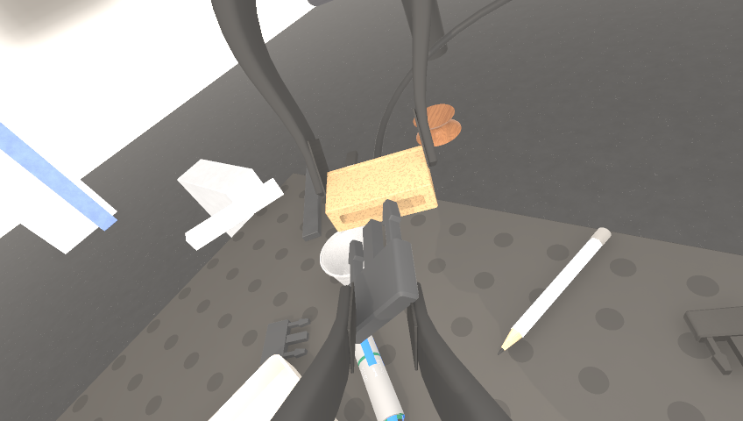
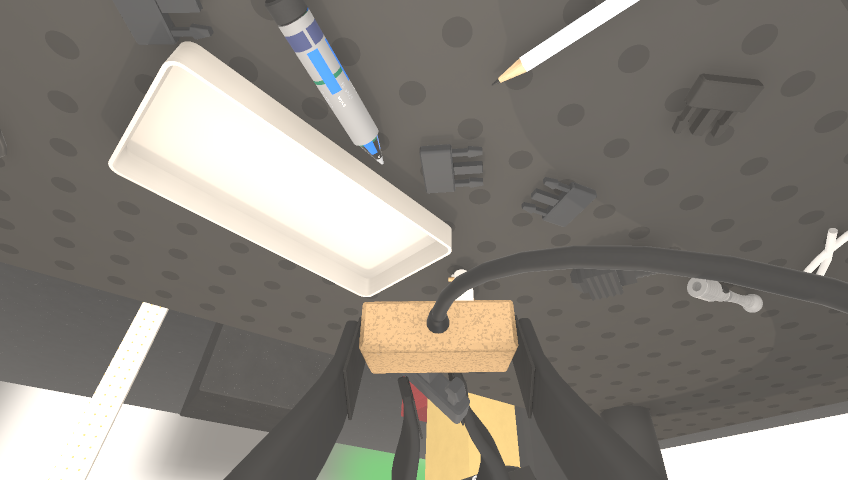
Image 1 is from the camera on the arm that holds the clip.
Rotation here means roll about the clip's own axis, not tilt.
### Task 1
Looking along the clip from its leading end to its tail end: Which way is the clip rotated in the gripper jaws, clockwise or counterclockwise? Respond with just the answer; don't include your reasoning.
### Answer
counterclockwise
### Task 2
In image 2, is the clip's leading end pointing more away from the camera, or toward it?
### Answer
toward
